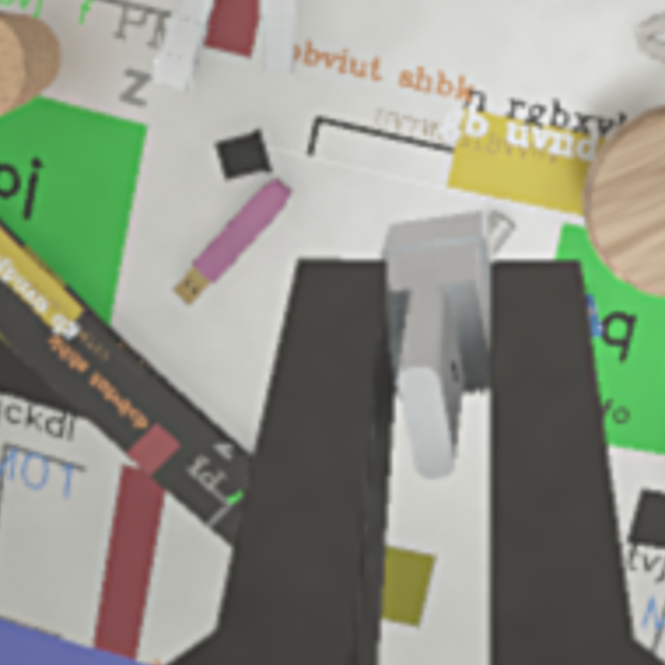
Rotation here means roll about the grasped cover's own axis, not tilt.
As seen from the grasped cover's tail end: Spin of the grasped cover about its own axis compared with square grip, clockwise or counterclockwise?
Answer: Counterclockwise
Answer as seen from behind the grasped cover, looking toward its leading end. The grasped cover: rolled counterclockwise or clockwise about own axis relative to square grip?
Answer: Counterclockwise
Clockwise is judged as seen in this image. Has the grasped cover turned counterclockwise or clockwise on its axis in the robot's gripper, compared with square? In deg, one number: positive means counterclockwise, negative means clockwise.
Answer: 9
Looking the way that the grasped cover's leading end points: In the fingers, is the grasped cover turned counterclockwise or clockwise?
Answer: Counterclockwise
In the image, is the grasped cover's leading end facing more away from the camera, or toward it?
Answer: Away
